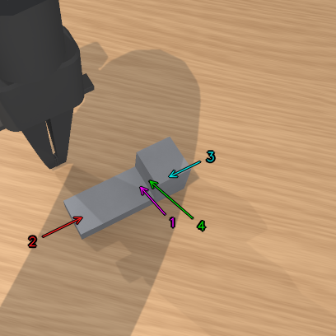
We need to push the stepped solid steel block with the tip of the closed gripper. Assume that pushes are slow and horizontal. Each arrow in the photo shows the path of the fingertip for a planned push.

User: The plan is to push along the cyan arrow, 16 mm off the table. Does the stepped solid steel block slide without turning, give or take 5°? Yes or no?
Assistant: Yes
